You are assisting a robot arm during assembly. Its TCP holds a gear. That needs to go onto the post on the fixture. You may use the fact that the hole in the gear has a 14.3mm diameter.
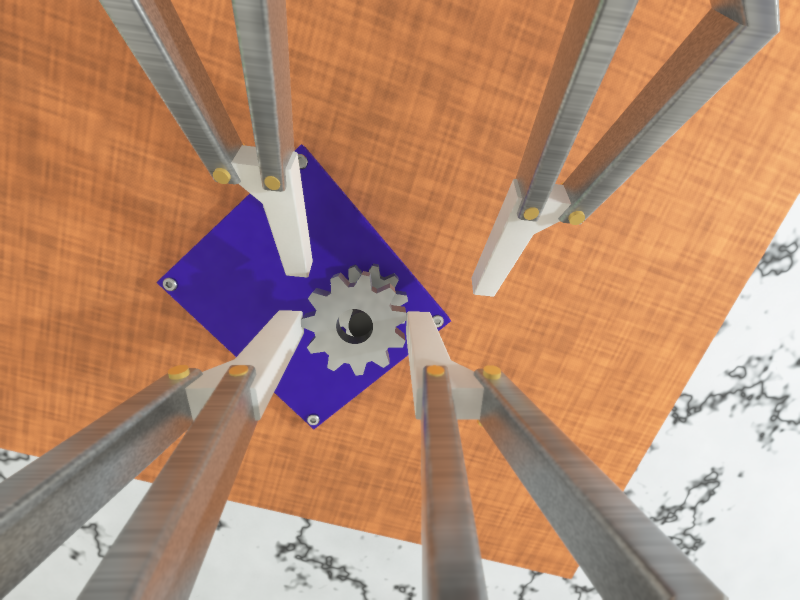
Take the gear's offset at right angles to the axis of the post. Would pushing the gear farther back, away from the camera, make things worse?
No
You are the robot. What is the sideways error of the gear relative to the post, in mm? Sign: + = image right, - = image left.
-3.0 mm
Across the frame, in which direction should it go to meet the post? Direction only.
right
